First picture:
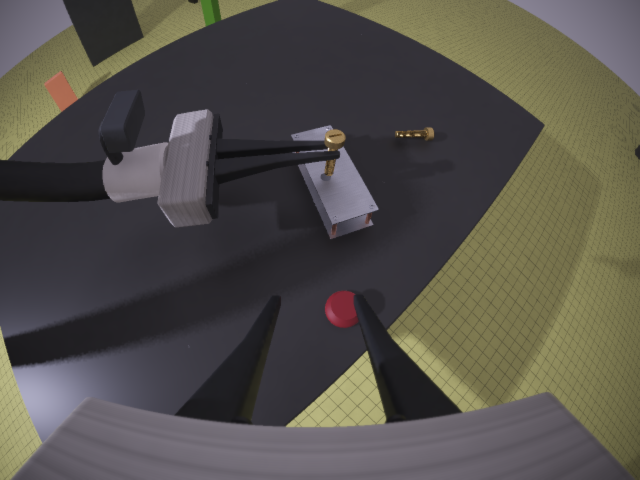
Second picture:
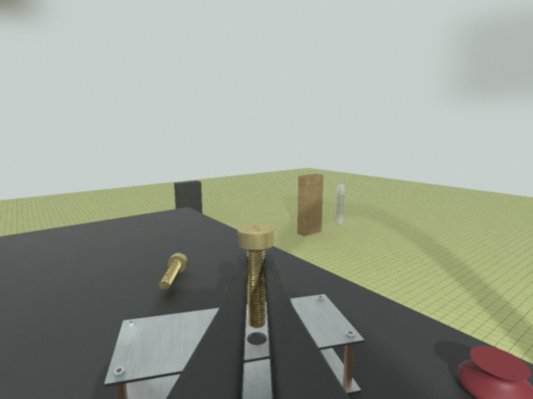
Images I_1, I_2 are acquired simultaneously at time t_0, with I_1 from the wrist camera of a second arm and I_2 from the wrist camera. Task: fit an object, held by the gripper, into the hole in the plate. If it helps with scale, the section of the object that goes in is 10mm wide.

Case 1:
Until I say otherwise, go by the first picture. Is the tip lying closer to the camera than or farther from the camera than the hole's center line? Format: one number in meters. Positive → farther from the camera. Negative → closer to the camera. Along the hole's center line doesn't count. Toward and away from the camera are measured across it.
+0.001

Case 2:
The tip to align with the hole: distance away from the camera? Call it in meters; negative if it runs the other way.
-0.001

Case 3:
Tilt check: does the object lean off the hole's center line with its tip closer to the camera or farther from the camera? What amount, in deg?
closer, 1 degree

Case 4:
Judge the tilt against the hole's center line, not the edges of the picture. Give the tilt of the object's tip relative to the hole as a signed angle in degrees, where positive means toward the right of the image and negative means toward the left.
-4°

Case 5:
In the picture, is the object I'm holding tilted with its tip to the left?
Yes

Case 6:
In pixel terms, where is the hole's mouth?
(325, 177)

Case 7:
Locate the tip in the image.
(328, 172)

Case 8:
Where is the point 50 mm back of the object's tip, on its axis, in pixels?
(334, 139)

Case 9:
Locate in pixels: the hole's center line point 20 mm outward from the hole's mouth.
(326, 165)

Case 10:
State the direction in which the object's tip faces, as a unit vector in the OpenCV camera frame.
[-0.09, 0.45, 0.89]

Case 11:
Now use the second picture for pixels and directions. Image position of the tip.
(256, 324)

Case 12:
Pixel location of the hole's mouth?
(257, 338)

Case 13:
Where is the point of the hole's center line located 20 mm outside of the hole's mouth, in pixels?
(256, 305)

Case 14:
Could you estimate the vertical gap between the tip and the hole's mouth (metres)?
0.007 m

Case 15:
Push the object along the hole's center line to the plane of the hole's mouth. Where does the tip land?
(257, 335)

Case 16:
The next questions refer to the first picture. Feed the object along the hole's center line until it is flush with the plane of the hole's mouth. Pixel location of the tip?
(328, 176)
